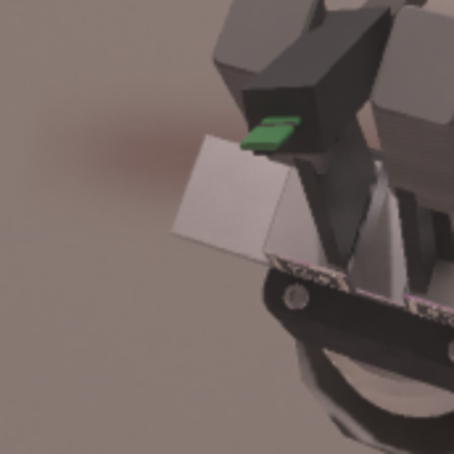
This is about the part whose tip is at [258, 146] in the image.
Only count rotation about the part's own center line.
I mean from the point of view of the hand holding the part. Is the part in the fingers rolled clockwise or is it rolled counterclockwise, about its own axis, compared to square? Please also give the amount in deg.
Clockwise, 20°

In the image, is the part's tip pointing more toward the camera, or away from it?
Toward

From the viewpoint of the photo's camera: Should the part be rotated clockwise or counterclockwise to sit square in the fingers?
Clockwise
